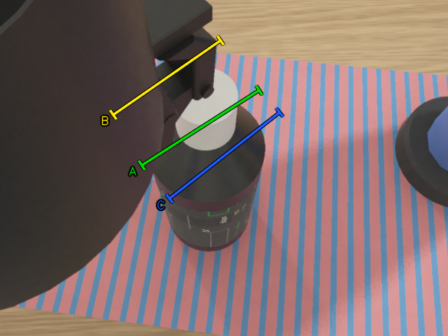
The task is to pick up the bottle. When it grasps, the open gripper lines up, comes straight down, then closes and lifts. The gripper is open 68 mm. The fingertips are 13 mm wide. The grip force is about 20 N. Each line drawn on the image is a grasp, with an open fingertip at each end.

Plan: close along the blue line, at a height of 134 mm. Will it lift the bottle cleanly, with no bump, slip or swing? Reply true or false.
false
